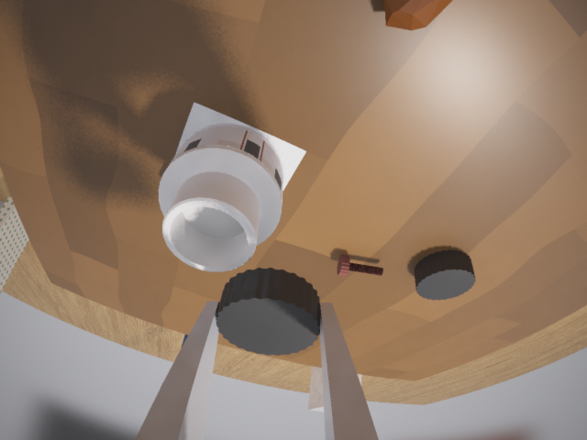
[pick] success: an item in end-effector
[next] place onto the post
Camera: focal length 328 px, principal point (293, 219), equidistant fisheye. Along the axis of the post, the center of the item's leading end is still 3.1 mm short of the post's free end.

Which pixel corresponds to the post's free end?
(207, 239)
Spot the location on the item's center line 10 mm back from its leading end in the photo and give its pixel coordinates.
(268, 319)
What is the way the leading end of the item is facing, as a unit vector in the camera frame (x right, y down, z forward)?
[0.04, -0.61, 0.79]
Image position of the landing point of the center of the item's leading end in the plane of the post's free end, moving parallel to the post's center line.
(271, 296)
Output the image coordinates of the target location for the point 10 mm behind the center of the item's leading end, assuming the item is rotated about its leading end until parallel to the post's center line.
(269, 319)
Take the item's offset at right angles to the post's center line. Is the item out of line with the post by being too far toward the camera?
No
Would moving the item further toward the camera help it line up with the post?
Yes
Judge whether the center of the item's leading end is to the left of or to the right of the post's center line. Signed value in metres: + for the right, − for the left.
0.031
